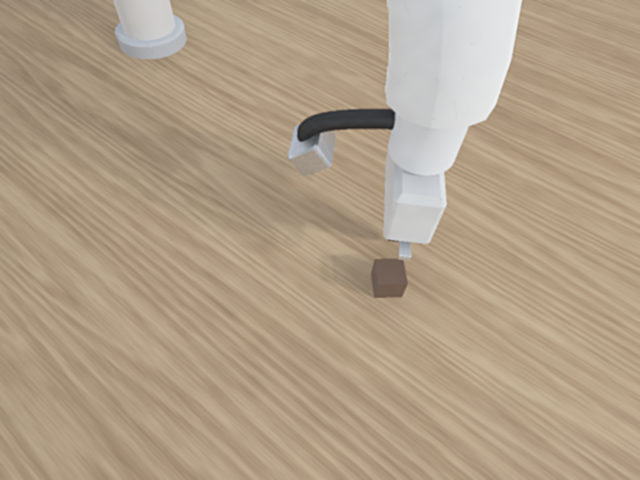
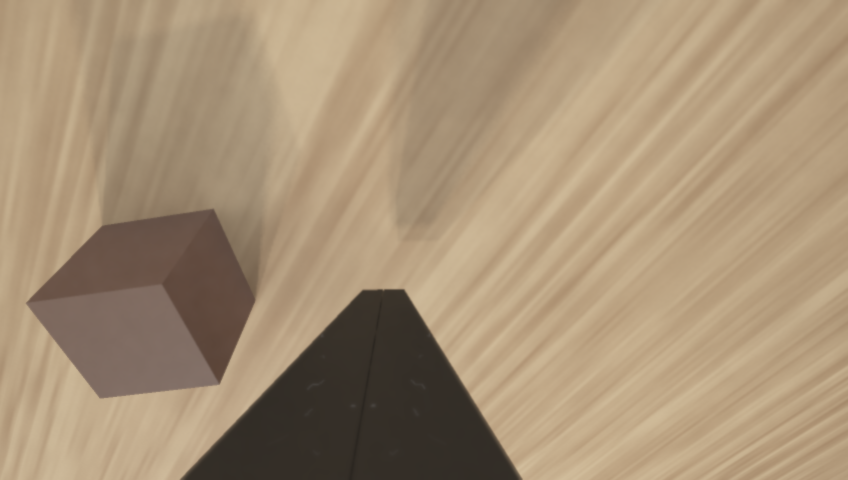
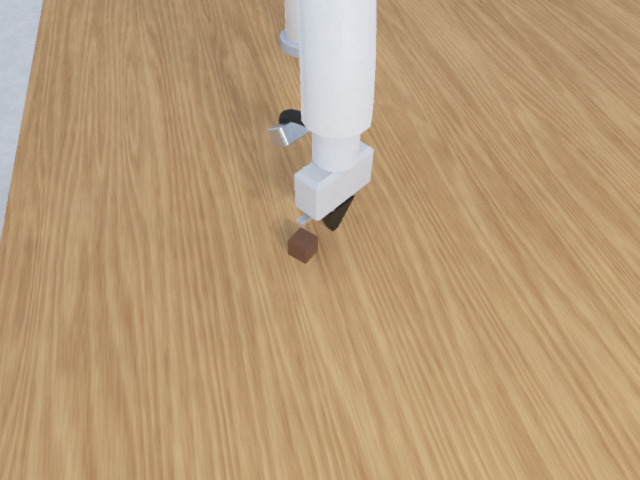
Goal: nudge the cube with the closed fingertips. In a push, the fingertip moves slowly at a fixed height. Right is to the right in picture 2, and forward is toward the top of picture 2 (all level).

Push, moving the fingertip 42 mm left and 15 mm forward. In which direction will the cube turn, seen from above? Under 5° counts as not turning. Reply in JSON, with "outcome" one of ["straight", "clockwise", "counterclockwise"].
{"outcome": "counterclockwise"}
